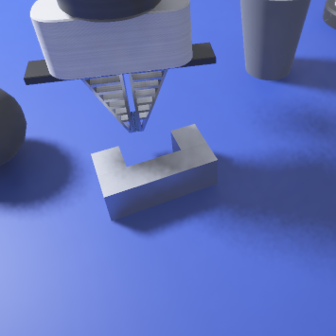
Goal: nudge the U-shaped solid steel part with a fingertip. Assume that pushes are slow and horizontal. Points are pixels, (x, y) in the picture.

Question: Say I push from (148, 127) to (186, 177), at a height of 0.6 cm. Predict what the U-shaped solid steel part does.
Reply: It slides, and turns clockwise by about 40° (seen from above).
